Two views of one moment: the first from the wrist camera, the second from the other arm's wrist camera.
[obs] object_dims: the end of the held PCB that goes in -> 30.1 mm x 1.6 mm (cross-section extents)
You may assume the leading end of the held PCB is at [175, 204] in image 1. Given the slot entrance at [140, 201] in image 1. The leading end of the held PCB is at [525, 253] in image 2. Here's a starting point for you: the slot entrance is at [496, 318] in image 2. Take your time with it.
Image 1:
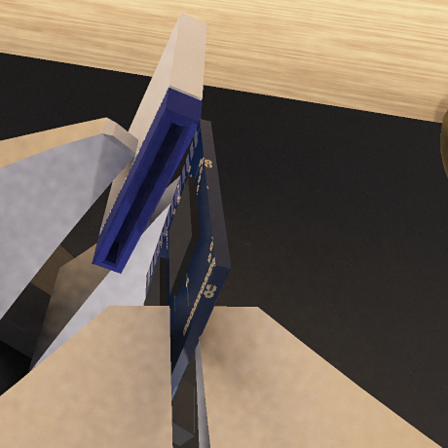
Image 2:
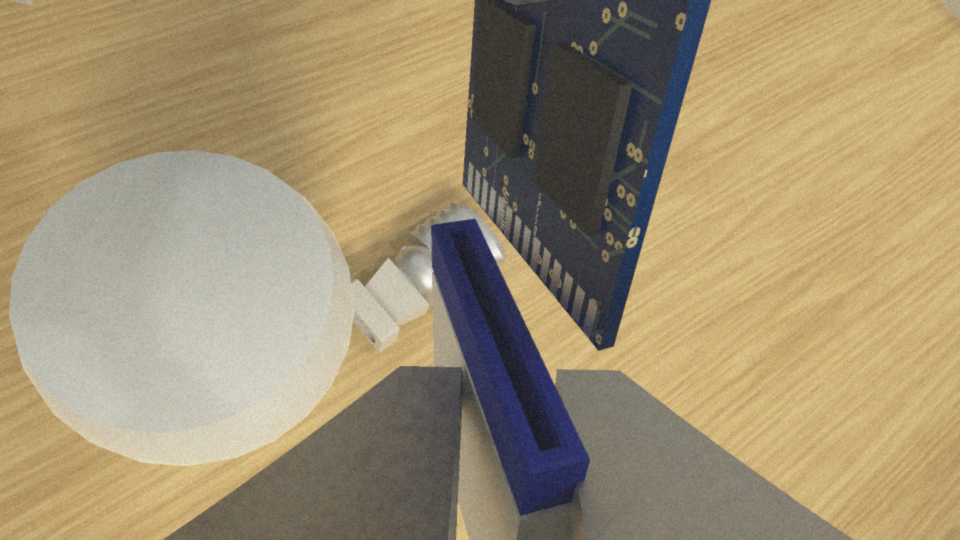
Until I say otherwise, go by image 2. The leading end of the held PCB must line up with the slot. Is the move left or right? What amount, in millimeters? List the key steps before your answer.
Leading end at [525, 253], slot at [496, 318]
Gap along the axis ≈ 3.8 mm
Pushed straight in, it lands at [522, 281]
Its miss has a component of 22.7 px right
Scale that way ≈ 9.63 px/mm
Offset = 22.7 / 9.63 = 2.4 mm
Final answer: Left, 2.4 mm
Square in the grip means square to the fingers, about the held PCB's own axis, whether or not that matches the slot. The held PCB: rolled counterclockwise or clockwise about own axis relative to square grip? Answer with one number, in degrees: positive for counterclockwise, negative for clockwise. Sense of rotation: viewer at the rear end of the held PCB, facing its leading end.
-15
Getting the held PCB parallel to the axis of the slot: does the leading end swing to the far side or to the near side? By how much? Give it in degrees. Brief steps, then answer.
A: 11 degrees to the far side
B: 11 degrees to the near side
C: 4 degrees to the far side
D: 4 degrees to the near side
If it were straight, the held PCB would be seen about 51° from end-on
It's seen about 55° from end-on
Its rear end leans 55 - 51 = 4° to the far side, so its leading end points to the near side
Final answer: C
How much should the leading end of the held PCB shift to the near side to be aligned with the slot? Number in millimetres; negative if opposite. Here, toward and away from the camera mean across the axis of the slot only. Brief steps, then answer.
Image 2: leading end at [525, 253], slot at [496, 318]
Image 1: leading end at [175, 204], slot at [140, 201]
Let g be the gap along the axis, d the offset away from image 2's camera, and s the offset to the right in image 2
s ≈ 2.4 mm
In image 2 it looks 6.9 mm out along the axis: 0.7 g + 0.71 d - 0.02 s = 6.9
In image 1 it looks -0.4 mm out along the axis: 0.61 g - 0.65 d + 0.45 s = -0.4
Solving: g = 3.9 mm, d = 5.9 mm
Final answer: 5.9
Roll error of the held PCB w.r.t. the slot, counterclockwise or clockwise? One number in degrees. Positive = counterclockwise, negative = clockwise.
7
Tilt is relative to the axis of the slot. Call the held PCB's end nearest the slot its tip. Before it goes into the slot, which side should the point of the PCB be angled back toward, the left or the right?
It should be angled back toward the right.
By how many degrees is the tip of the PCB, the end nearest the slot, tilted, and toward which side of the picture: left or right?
2° to the left
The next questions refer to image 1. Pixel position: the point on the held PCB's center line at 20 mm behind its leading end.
[178, 297]
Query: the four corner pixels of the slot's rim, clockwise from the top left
[171, 124], [184, 128], [114, 265], [104, 261]
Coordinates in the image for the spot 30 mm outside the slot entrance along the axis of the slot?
[113, 350]
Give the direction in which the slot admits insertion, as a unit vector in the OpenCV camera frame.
[0.09, -0.59, 0.80]
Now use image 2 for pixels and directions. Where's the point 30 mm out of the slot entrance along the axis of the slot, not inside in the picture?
[519, 12]
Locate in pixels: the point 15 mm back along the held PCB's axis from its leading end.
[545, 116]
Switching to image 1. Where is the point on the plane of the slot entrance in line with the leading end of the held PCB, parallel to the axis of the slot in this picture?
[177, 190]
